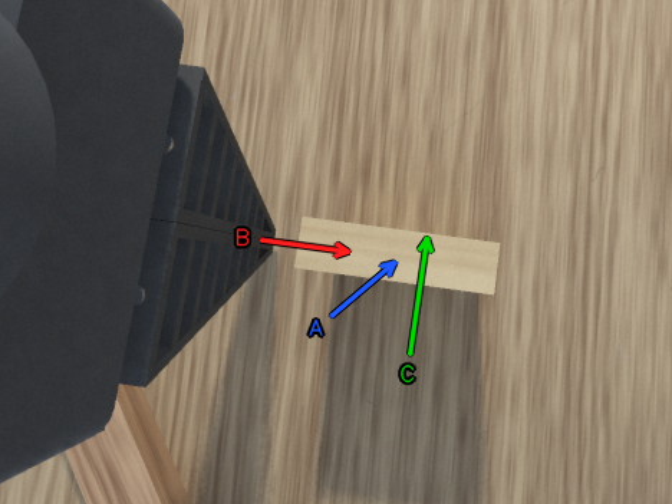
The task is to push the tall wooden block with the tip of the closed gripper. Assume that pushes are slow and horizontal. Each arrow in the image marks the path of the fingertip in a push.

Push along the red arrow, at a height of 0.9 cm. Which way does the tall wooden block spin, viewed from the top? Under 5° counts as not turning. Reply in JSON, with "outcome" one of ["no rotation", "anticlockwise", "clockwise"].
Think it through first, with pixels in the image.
The push goes from [261, 240] to [347, 251].
In the image, it goes mostly right.
The center of mass is at [402, 257].
The push's line passes through the center of mass.
Pushing right, through the center of mass, slides it with almost no turn.
Answer: {"outcome": "no rotation"}
